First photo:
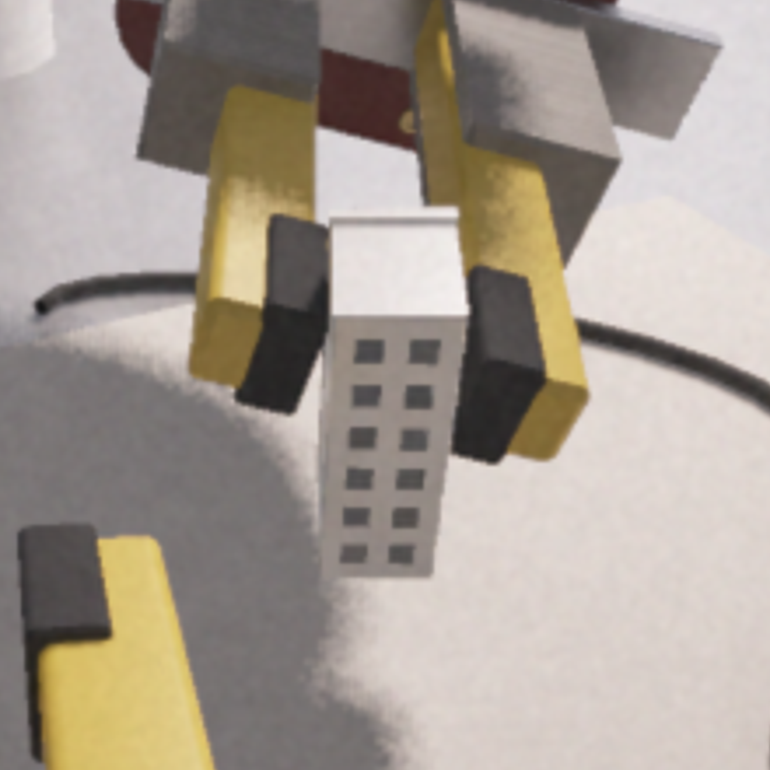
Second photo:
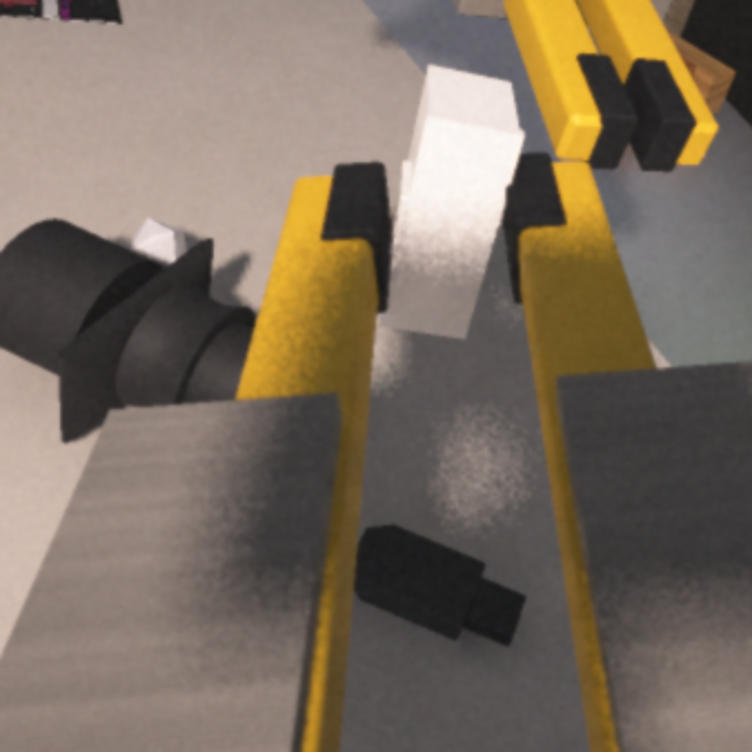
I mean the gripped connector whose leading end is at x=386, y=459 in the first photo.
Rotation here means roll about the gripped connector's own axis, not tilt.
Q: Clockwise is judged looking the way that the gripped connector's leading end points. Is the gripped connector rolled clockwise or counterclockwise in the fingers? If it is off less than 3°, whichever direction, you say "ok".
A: clockwise

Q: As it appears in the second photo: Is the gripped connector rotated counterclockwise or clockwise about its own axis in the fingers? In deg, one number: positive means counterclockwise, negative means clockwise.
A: -16

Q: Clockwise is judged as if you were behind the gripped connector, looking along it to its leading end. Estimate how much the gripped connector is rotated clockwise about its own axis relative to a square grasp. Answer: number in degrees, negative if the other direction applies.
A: 16

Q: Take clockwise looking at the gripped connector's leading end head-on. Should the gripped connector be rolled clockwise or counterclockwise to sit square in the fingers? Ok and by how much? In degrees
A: clockwise, 16°
